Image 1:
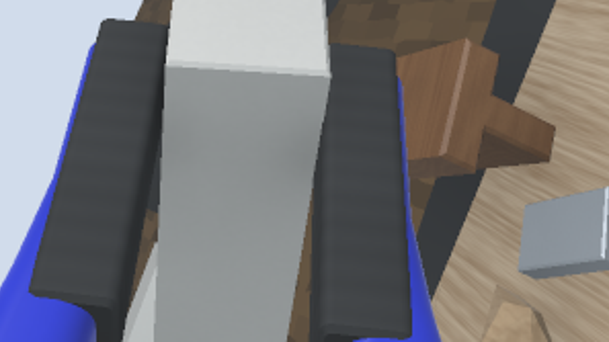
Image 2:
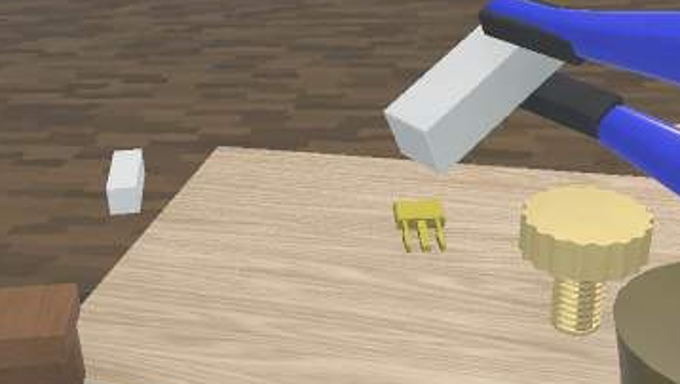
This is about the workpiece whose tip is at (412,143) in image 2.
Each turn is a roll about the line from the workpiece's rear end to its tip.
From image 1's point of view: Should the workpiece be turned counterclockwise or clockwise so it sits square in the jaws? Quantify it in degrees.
clockwise, 3 degrees
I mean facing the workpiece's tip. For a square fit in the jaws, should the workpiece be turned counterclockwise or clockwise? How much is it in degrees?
counterclockwise, 3 degrees
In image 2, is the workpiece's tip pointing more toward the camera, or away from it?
toward
